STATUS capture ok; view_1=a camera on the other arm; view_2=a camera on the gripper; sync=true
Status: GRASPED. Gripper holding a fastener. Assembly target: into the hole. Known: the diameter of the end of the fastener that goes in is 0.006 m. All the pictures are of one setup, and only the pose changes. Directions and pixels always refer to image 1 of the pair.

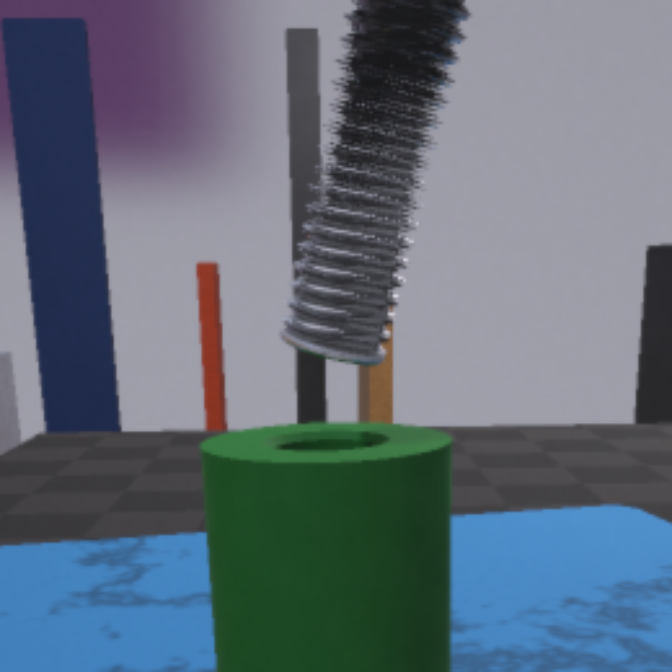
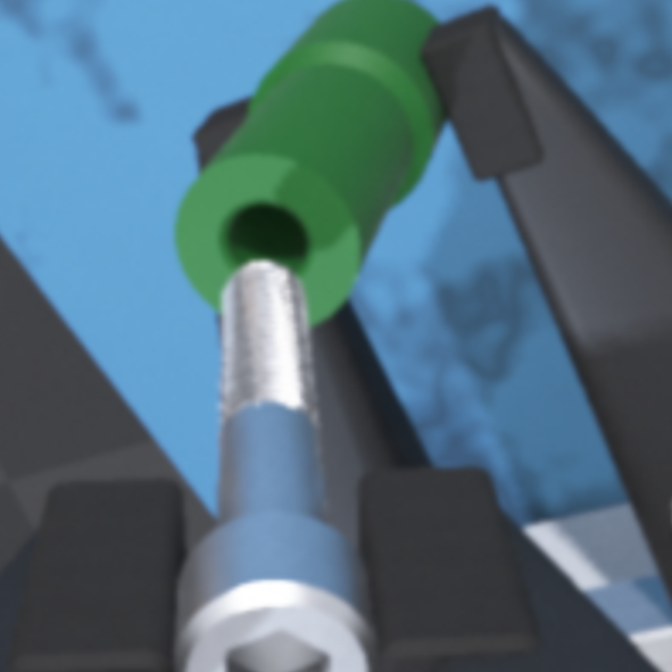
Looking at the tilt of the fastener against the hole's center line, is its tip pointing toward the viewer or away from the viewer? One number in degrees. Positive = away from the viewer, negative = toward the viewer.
6
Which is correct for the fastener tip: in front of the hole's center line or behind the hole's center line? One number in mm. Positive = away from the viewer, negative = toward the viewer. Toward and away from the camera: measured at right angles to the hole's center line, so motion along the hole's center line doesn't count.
-2.1
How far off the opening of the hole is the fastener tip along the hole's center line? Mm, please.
5.2 mm

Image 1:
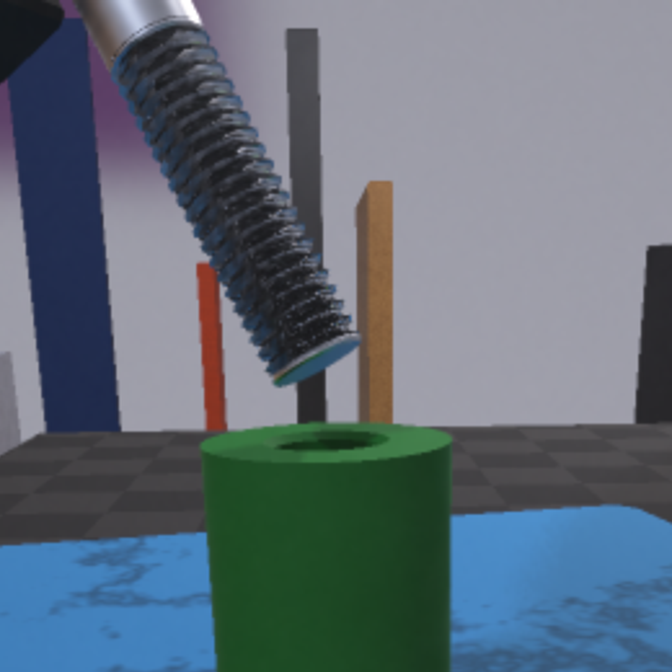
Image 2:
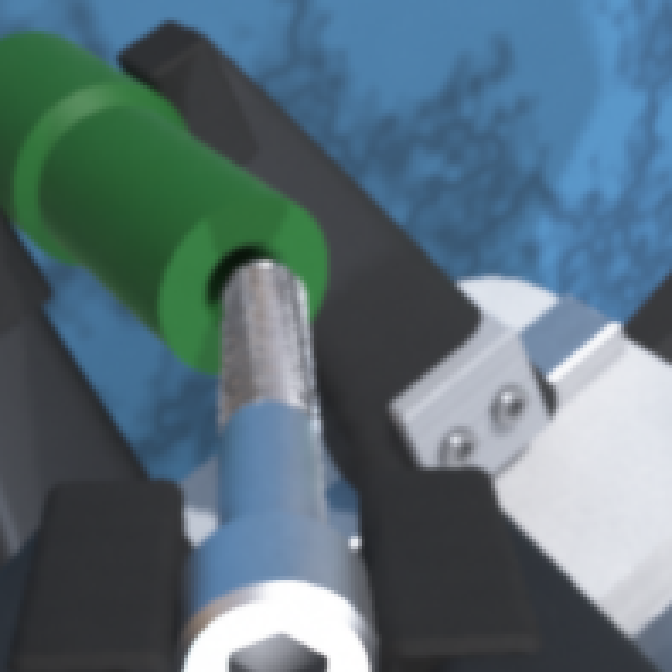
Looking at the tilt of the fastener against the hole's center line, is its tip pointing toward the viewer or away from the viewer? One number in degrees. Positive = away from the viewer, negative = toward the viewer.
-14
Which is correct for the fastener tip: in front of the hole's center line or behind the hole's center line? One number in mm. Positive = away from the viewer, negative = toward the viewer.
1.4
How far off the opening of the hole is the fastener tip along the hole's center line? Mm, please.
4.1 mm

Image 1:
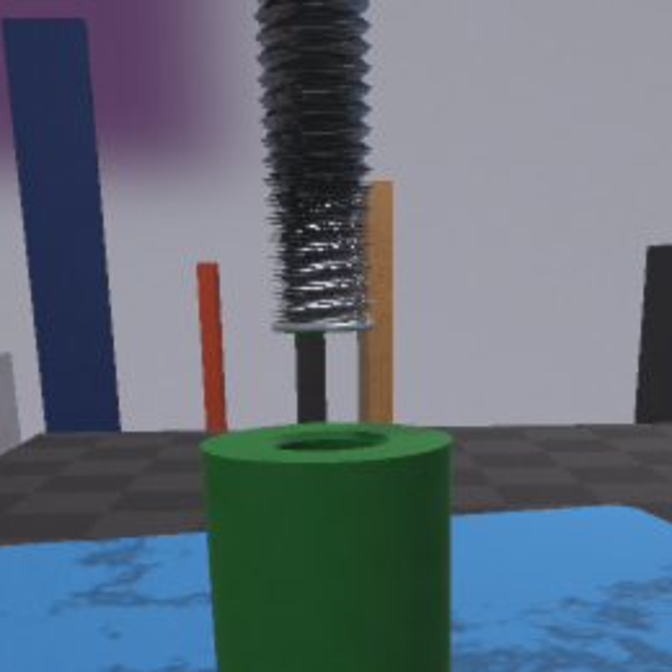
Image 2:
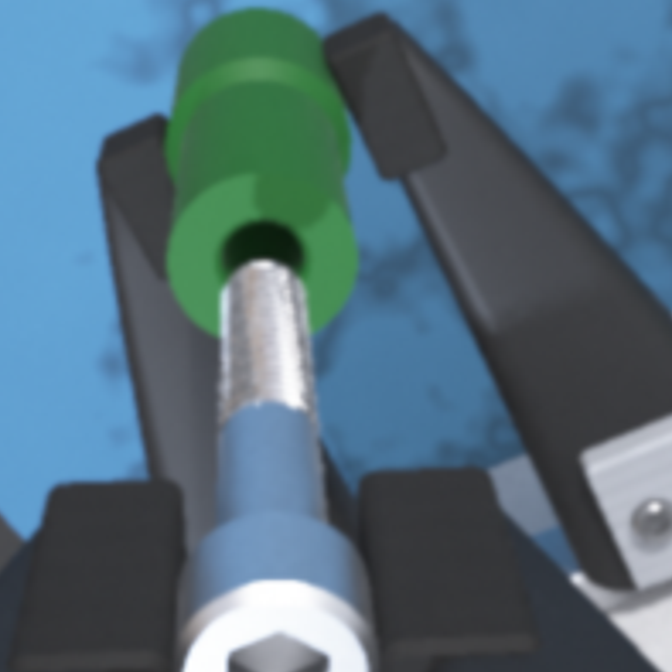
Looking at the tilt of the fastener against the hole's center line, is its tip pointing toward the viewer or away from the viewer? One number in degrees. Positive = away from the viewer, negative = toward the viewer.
0
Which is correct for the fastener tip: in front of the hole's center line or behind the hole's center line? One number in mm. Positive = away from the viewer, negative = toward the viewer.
0.0
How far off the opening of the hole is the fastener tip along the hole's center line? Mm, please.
6.1 mm

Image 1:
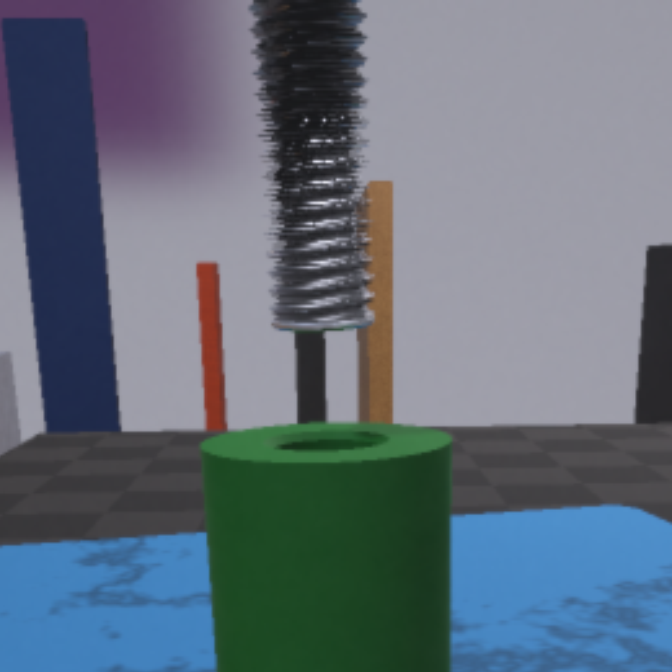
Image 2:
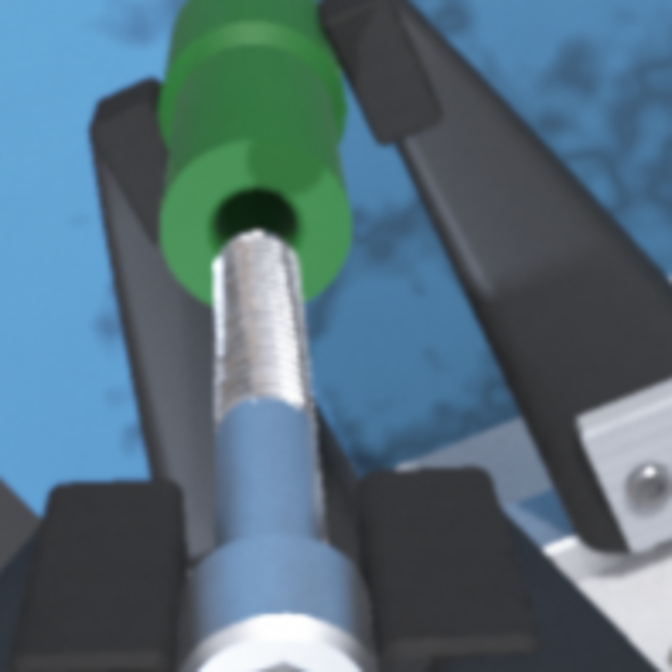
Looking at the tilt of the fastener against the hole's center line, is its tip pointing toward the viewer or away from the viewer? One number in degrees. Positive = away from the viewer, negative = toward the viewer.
4
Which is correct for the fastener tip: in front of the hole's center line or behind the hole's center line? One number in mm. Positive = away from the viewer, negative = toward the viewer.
0.0
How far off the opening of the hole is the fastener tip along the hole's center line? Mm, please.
6.4 mm
